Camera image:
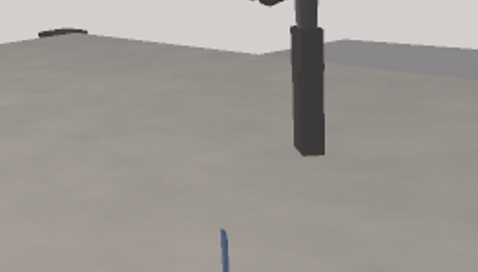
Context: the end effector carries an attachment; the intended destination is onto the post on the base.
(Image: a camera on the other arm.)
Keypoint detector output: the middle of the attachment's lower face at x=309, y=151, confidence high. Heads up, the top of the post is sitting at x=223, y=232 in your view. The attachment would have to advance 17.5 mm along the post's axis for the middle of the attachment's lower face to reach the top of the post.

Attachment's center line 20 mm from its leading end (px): x=307, y=78
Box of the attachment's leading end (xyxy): [293, 145, 325, 157]
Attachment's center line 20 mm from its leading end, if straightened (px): x=307, y=77
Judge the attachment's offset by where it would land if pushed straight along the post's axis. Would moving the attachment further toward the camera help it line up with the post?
Yes
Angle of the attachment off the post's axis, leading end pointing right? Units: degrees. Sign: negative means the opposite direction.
0
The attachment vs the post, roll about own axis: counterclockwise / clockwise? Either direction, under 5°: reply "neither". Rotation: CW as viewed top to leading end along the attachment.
neither
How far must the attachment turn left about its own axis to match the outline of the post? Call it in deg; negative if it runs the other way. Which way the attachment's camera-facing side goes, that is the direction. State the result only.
0
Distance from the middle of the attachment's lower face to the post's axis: 27.1 mm
